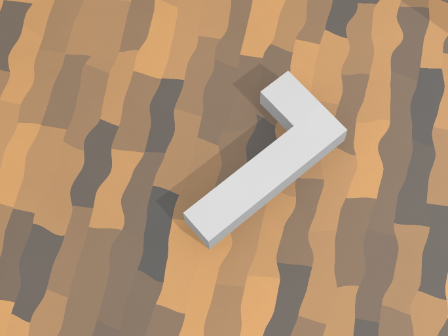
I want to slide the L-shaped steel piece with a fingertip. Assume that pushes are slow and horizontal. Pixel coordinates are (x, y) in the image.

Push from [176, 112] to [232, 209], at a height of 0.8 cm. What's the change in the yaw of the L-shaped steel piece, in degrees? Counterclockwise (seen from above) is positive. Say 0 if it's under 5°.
20
